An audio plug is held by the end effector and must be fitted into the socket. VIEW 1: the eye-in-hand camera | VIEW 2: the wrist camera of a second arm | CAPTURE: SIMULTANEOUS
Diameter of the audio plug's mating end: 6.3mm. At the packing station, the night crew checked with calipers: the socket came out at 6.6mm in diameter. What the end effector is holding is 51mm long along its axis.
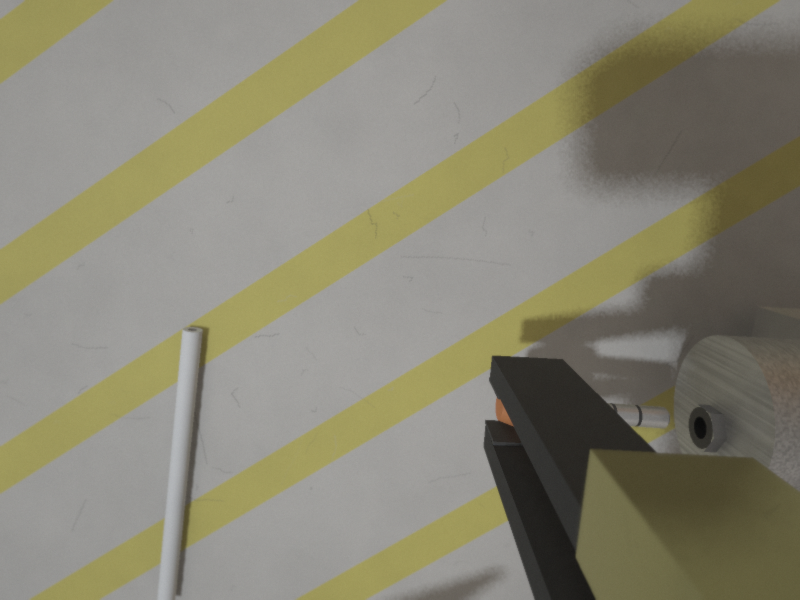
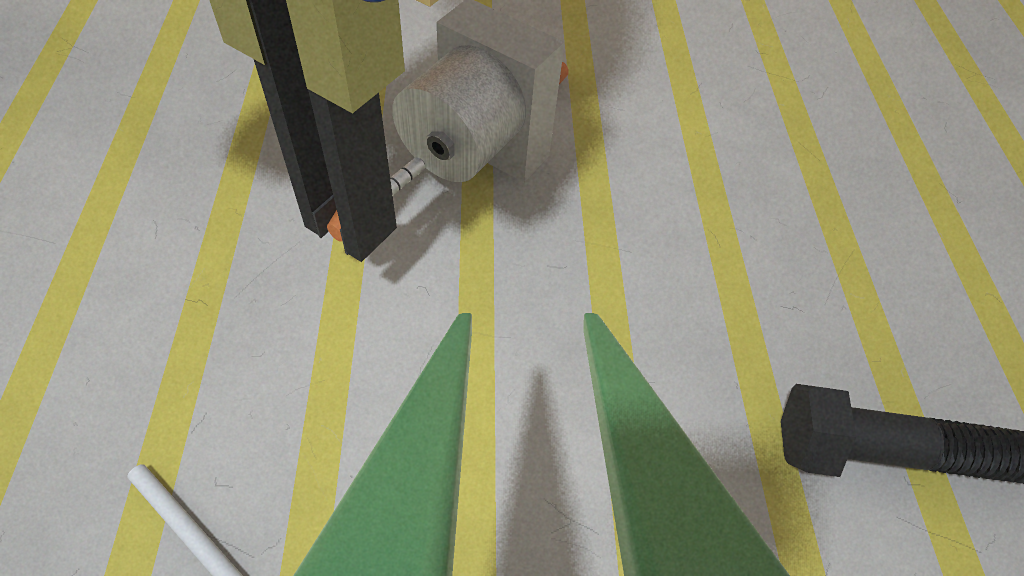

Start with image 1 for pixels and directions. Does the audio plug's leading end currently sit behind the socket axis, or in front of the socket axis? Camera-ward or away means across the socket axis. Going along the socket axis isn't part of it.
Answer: behind
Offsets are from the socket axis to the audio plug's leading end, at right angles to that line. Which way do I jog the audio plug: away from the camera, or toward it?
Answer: toward
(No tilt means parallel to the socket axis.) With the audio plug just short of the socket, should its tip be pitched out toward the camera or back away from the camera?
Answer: Out toward the camera
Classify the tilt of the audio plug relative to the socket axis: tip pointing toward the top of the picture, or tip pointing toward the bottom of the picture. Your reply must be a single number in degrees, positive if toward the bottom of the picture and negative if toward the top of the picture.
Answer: 1
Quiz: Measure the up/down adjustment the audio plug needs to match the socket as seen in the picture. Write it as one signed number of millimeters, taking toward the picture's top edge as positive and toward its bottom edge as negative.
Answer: -2 mm
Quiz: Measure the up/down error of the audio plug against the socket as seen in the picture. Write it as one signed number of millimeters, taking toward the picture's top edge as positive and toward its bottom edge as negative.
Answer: +2 mm
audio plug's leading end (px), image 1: (665, 417)
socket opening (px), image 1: (700, 427)
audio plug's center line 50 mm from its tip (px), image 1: (502, 406)
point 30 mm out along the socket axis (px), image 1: (600, 422)
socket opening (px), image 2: (438, 148)
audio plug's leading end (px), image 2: (420, 162)
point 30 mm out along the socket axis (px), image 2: (392, 189)
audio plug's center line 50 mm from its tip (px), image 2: (336, 231)
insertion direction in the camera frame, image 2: [0.56, -0.67, 0.49]
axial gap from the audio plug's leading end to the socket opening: 10 mm
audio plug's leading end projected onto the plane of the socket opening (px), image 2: (434, 149)
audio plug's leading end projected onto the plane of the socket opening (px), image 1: (697, 419)
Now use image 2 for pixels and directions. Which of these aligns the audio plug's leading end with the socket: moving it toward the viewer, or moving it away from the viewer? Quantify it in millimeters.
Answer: toward, 3 mm
